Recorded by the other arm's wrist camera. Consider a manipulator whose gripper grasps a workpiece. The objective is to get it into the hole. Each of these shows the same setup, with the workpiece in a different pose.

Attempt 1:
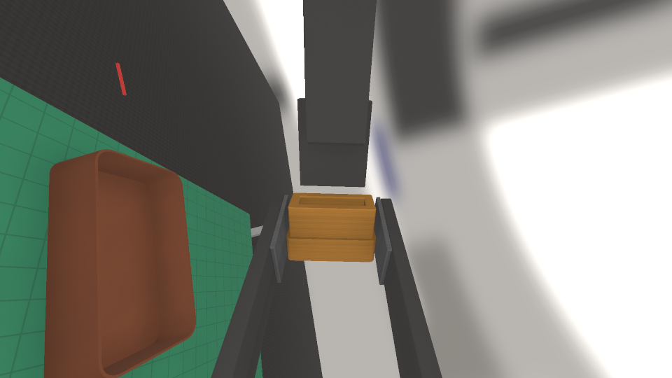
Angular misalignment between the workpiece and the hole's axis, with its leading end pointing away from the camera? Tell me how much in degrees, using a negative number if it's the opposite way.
0
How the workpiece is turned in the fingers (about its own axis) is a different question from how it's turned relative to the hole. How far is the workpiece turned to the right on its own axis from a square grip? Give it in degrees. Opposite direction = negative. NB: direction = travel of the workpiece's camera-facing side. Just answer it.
0
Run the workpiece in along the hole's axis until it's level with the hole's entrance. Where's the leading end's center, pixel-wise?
(332, 200)
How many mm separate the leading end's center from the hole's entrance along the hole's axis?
9 mm

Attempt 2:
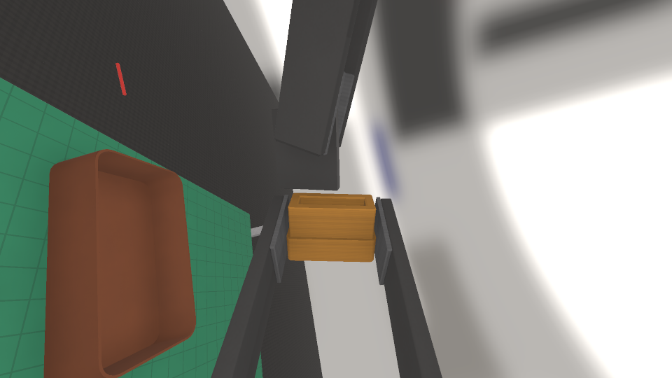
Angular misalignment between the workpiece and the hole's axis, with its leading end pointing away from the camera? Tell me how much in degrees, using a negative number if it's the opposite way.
-8
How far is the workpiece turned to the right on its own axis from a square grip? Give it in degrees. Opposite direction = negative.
10
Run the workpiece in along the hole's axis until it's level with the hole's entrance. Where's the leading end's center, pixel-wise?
(309, 195)
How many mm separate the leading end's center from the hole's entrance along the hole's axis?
4 mm

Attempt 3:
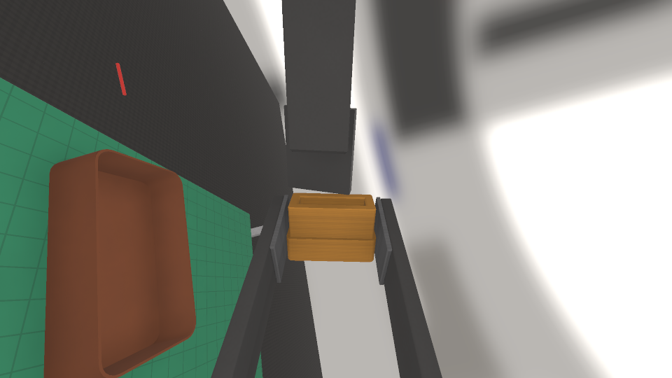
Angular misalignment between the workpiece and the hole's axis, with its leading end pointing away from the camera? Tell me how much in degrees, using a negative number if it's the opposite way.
0
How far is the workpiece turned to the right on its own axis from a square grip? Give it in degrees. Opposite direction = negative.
-9
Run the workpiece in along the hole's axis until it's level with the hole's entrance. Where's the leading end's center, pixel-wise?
(319, 199)
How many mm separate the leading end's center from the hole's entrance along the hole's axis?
6 mm

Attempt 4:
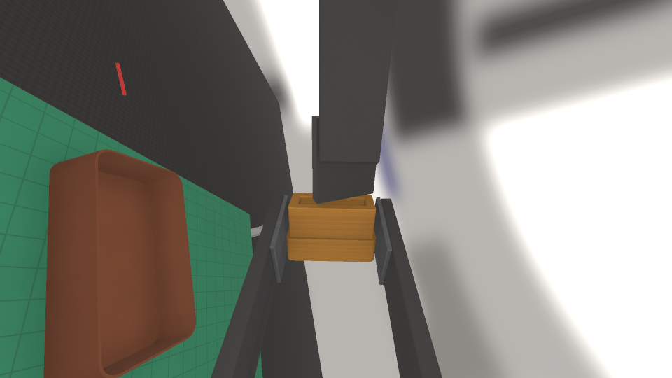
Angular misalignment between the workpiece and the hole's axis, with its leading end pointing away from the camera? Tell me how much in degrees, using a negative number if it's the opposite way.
0
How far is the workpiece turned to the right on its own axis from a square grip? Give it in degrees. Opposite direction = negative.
25
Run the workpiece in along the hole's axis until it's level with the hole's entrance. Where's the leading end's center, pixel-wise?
(343, 201)
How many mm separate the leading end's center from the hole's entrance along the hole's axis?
3 mm

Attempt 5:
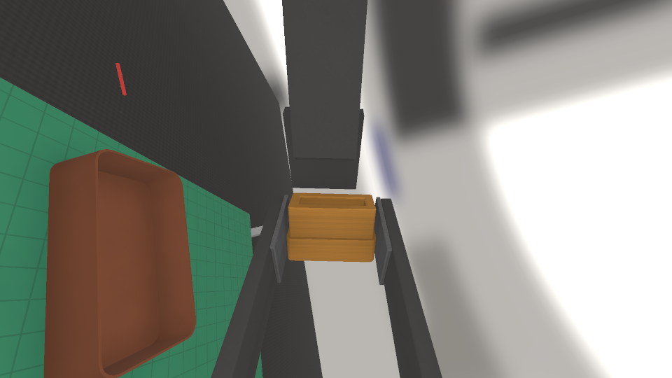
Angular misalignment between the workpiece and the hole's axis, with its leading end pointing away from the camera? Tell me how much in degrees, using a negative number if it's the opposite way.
19
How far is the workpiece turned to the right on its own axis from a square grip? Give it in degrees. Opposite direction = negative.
0
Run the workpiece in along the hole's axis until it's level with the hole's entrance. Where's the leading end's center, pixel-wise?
(324, 198)
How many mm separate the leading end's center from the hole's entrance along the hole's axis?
7 mm

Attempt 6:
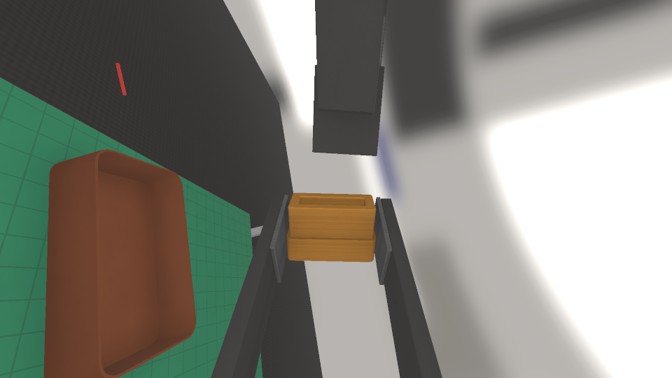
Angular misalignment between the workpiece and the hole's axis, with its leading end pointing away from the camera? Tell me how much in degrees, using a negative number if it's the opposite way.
-12
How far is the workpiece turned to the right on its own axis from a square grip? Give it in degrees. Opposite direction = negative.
5
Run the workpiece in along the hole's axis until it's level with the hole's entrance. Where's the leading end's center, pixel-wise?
(342, 195)
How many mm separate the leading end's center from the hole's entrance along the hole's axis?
22 mm
